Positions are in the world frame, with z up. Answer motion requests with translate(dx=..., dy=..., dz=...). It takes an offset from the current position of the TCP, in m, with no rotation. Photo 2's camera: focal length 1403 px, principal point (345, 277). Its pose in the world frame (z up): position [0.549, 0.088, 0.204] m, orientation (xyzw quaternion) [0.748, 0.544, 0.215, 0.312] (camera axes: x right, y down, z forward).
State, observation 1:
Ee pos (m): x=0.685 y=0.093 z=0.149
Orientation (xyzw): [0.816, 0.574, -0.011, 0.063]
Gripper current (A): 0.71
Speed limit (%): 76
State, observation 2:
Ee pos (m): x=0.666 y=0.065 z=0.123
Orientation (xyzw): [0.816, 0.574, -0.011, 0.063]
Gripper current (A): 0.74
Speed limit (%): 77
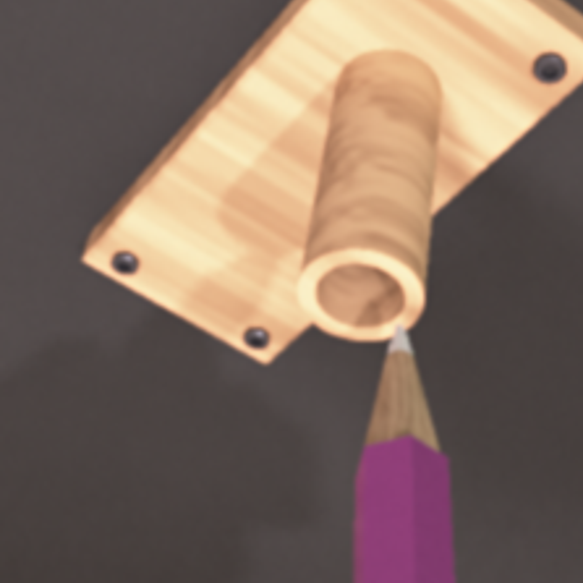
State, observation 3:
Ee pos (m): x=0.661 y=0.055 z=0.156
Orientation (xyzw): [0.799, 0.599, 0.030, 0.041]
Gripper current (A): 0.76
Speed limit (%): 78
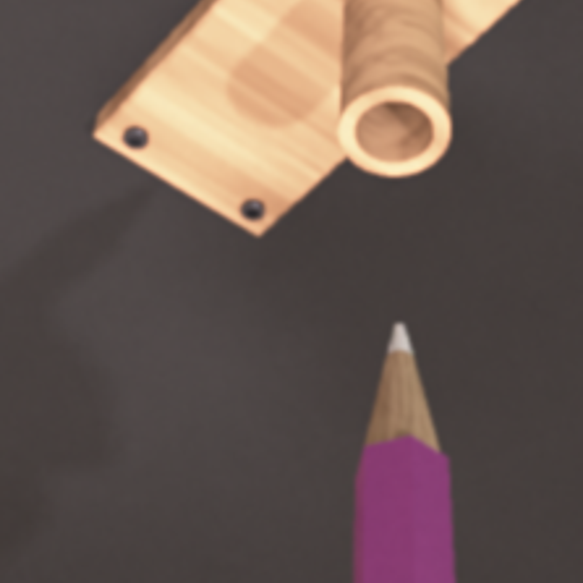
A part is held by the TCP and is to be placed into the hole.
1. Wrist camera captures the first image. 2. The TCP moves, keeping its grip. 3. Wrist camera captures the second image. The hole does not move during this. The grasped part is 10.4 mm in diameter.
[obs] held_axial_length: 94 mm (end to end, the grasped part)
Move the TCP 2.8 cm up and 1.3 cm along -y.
translate(dx=0.000, dy=-0.013, dz=0.028)
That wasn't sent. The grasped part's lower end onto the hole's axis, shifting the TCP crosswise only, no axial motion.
translate(dx=0.001, dy=-0.001, dz=0.000)
